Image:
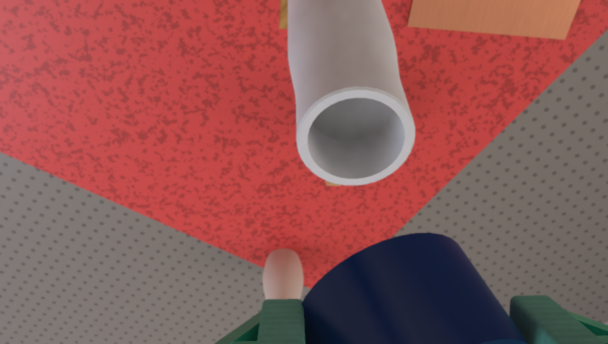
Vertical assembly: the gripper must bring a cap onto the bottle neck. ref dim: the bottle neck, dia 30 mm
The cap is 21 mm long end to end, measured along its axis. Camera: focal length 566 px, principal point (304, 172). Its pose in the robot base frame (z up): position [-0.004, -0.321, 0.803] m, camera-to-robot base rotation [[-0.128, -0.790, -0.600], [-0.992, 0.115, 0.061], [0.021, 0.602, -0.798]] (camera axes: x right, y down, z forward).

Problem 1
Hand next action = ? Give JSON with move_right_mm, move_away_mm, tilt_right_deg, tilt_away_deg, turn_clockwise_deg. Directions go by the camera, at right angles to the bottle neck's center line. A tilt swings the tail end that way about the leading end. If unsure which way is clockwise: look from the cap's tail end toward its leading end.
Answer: {"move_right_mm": 0.1, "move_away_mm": -1.0, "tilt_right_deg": -17, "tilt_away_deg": -11, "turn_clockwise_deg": 0}
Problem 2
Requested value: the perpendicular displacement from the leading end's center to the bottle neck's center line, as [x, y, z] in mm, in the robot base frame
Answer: [1.0, -0.1, 0.0]
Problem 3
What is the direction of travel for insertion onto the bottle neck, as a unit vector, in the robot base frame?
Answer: [0.00, 0.00, -1.00]
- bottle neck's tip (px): (356, 140)
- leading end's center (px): (381, 294)
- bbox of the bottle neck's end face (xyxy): [299, 89, 412, 185]
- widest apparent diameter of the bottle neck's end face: 114 px
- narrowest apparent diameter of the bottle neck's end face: 94 px
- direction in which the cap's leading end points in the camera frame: [-0.34, -0.66, 0.67]
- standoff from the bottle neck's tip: 49 mm
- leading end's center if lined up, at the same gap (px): (381, 290)
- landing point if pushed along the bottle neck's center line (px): (356, 143)
